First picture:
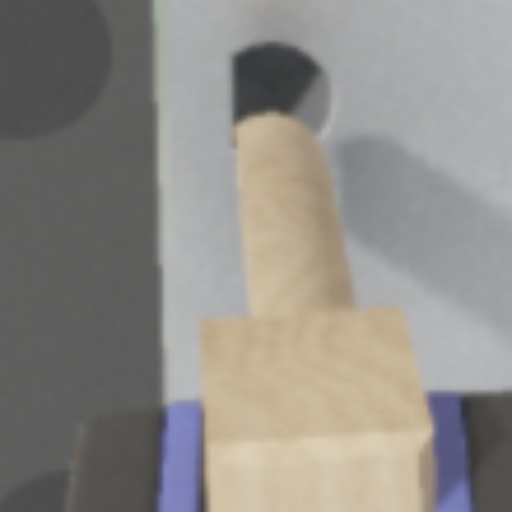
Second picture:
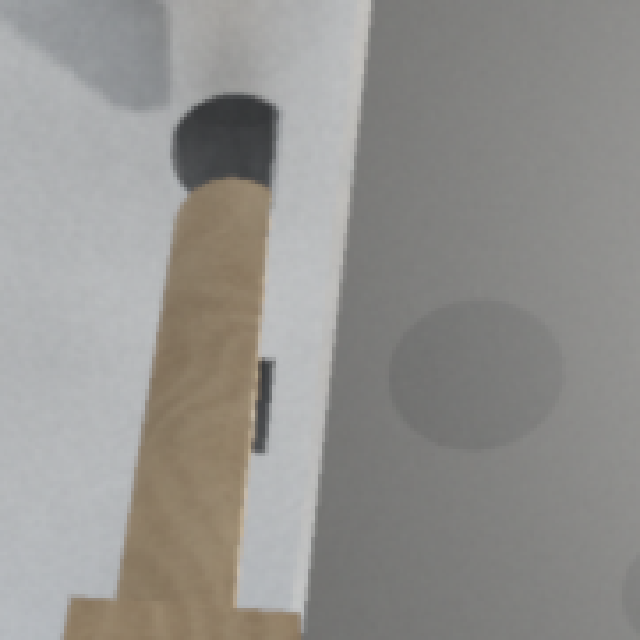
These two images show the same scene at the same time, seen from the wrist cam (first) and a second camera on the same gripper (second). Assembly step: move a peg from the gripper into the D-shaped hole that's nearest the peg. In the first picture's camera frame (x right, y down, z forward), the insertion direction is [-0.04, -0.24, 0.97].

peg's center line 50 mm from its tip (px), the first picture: [305, 409]
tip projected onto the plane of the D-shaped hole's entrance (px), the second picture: [237, 154]
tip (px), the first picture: [270, 170]
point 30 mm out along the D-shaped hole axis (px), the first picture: [274, 254]
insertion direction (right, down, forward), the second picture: [-0.01, -0.49, 0.87]
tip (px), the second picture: [234, 231]
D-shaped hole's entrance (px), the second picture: [234, 155]
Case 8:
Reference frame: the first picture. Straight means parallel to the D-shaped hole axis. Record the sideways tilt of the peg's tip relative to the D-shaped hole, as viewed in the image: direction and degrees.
Left, 2°
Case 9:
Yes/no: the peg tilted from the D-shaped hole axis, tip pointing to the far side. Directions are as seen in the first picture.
yes
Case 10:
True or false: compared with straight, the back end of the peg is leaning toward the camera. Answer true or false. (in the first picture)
true
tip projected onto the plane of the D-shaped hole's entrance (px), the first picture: [268, 102]
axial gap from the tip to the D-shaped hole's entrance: 14.2 mm
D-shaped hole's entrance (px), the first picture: [271, 102]
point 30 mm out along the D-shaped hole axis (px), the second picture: [228, 331]
